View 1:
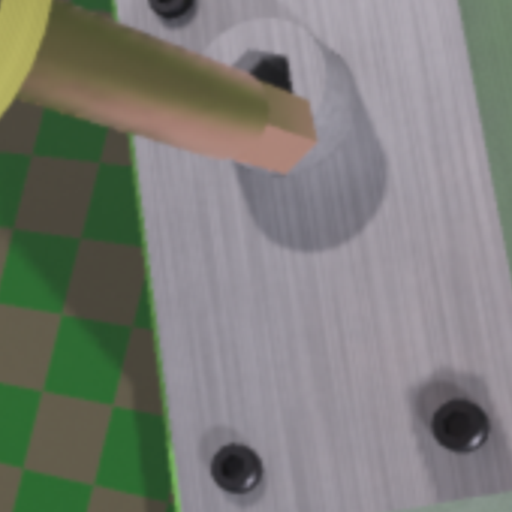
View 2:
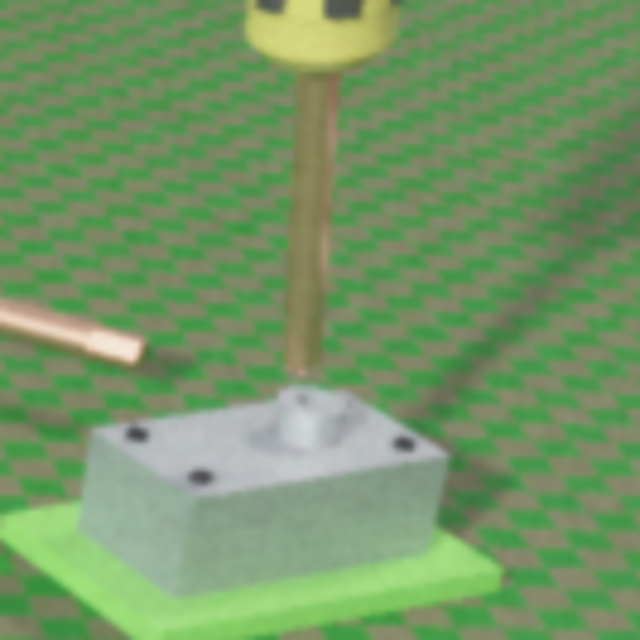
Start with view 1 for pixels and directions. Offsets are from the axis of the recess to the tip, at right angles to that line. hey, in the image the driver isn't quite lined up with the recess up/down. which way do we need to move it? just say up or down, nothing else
up
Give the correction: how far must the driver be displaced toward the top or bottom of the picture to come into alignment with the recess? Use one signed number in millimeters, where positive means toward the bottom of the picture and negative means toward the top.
-8.6 mm
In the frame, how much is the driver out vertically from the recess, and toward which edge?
8.6 mm, toward the bottom edge
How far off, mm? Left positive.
-5.3 mm
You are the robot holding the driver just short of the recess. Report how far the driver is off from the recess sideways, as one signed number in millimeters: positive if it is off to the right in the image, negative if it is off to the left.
+5.3 mm
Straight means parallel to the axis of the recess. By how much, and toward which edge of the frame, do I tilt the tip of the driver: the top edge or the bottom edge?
9° toward the bottom edge
